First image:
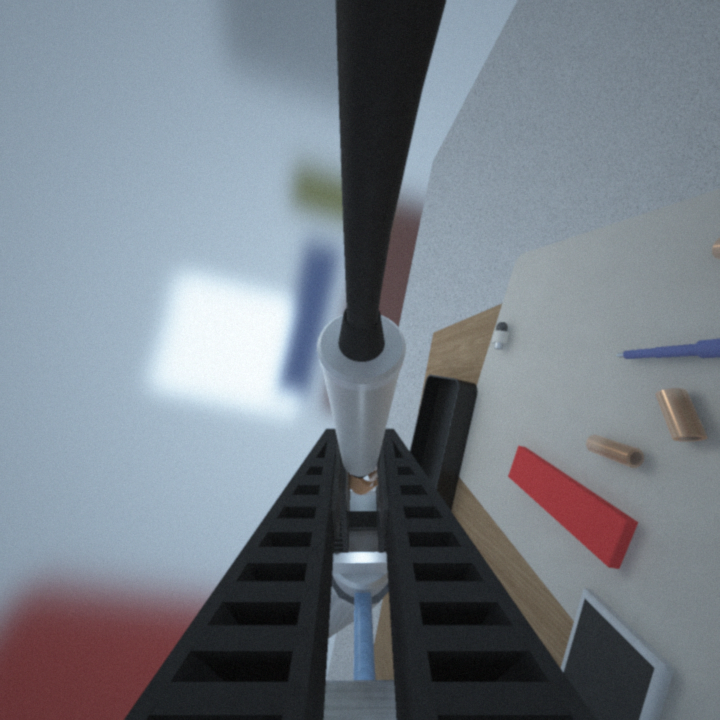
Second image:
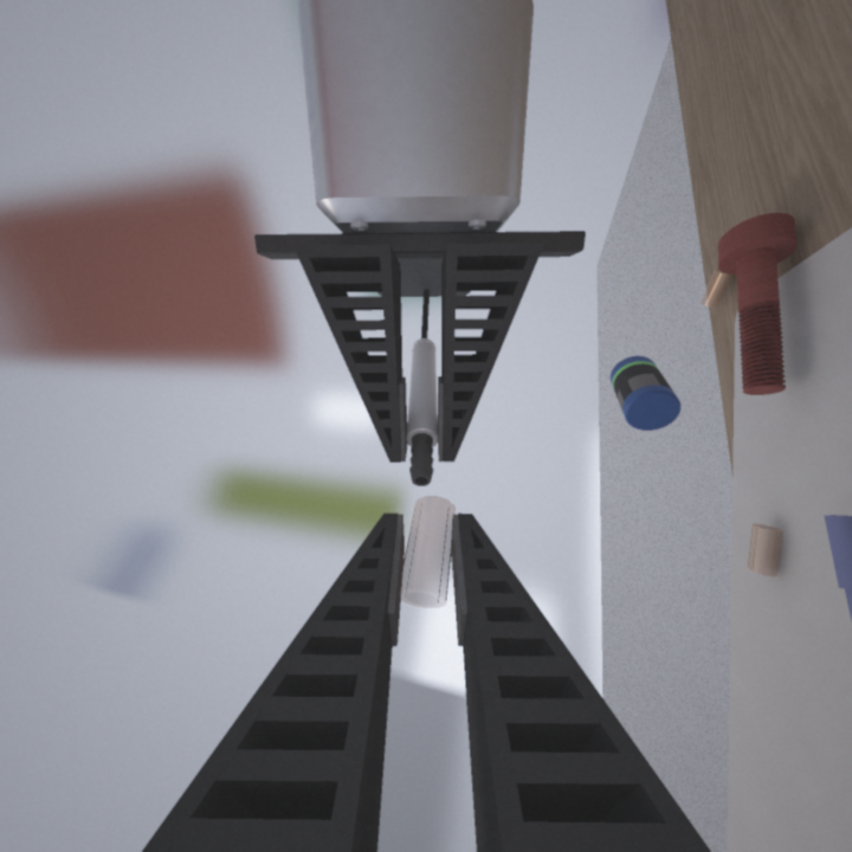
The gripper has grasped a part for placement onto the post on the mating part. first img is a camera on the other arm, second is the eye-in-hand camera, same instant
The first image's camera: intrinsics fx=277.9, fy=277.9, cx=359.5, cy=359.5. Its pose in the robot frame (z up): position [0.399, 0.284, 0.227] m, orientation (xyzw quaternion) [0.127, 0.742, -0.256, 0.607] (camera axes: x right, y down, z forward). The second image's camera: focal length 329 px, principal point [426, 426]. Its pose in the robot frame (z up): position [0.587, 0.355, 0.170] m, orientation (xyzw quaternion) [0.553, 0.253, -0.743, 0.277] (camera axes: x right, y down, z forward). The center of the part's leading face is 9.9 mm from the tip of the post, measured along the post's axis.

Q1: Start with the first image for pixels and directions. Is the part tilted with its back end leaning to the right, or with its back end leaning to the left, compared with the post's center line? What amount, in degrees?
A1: 7.9 degrees left
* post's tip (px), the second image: [421, 480]
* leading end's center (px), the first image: [370, 470]
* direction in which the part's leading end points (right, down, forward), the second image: [0.14, -0.69, 0.71]
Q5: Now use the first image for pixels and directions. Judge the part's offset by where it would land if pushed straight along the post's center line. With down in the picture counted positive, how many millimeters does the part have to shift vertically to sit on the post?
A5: 1.4 mm
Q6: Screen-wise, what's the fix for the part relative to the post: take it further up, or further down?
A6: Take it further down on the screen.
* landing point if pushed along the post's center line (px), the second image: [434, 483]
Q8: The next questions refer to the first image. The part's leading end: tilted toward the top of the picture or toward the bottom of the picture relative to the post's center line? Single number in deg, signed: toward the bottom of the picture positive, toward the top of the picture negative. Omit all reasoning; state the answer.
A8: 0.2
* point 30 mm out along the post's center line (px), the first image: [359, 481]
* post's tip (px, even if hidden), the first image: [359, 469]
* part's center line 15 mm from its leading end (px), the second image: [429, 548]
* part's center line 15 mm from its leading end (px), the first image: [365, 476]
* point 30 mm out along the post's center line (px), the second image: [419, 563]
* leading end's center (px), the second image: [435, 506]
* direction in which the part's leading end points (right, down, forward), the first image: [0.14, -0.53, -0.84]
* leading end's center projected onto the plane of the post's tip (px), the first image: [371, 465]
